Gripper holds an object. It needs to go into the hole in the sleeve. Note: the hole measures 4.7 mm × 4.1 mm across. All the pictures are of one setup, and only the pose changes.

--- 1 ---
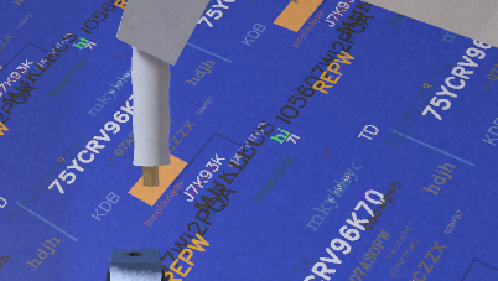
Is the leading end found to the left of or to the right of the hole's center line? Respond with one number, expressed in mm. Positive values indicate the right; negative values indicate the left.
5

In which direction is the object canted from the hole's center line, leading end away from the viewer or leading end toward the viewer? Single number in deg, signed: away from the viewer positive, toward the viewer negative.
-2

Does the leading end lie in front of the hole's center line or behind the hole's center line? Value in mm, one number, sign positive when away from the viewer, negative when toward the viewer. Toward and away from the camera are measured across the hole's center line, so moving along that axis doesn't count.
-1

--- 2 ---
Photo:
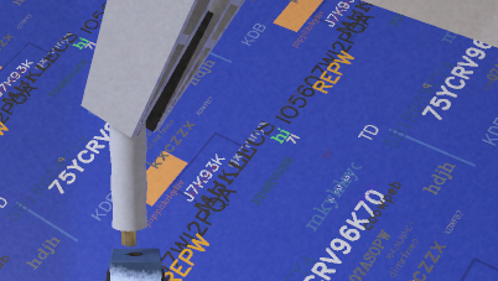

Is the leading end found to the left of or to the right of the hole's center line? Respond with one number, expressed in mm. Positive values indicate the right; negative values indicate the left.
-1

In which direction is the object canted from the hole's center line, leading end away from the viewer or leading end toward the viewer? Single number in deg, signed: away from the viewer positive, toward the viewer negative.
4

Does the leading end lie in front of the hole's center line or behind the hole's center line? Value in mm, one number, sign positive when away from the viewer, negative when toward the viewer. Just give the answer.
0

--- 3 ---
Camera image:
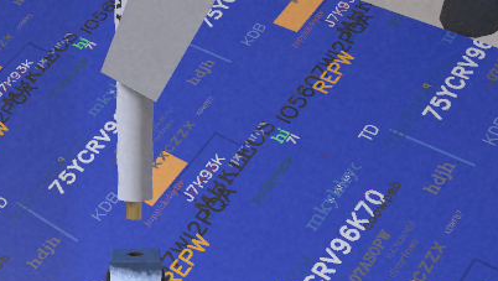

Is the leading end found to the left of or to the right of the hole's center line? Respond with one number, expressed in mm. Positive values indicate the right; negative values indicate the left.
0

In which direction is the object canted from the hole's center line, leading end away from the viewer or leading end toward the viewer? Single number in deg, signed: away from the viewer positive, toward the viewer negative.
0

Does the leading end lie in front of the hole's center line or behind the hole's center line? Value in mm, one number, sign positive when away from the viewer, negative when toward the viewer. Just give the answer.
0

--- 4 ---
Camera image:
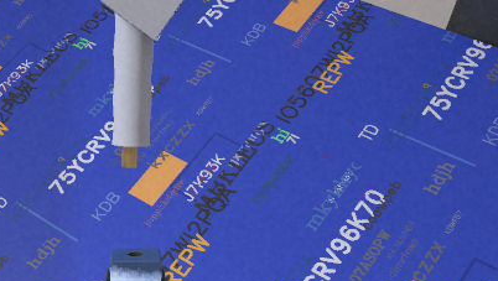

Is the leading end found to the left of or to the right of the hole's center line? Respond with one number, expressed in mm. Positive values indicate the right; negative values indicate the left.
-1

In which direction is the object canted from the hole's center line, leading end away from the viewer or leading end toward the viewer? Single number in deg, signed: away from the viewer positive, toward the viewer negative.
0

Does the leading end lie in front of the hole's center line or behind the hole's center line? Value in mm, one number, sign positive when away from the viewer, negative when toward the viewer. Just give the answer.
-2

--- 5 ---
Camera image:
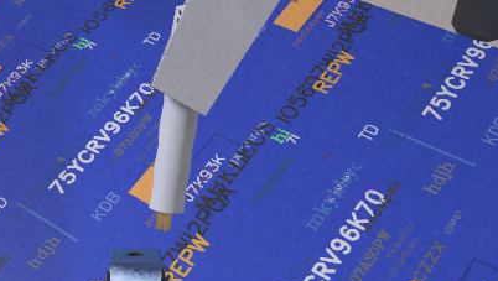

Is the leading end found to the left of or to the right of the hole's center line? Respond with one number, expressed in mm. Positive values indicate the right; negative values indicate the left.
8

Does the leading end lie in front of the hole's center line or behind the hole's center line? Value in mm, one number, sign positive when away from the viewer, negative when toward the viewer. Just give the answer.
1

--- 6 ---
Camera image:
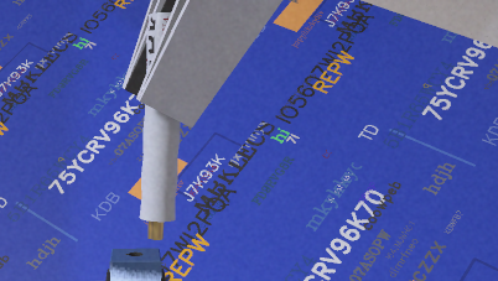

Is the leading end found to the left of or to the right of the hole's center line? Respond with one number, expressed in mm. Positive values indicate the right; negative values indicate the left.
6

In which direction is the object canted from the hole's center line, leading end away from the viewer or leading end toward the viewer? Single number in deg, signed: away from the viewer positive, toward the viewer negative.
-2

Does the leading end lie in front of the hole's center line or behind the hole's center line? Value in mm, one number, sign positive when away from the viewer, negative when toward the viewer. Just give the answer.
-3

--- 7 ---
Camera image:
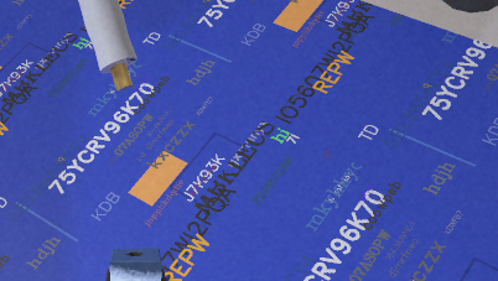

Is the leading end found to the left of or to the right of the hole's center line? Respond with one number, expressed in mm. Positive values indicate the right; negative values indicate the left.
-2

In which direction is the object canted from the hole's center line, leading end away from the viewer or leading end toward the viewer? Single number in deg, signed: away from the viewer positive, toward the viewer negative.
-11

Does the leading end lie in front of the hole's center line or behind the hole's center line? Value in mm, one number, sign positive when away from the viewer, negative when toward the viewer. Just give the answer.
-2

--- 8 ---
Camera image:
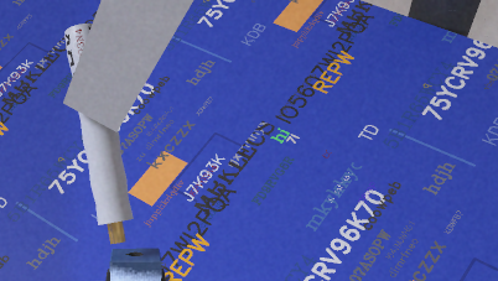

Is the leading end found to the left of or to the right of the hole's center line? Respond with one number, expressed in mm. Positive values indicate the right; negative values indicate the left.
-4

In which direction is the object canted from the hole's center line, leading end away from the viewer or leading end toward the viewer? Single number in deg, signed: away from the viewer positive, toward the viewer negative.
-12

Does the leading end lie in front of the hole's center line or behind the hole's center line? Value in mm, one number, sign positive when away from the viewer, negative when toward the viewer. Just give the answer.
-5
